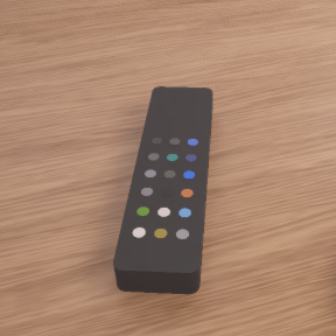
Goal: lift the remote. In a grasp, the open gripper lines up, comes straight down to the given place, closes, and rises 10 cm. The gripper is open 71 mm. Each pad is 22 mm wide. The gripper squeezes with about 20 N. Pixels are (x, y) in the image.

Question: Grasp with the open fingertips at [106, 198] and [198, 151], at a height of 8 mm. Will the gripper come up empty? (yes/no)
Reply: yes
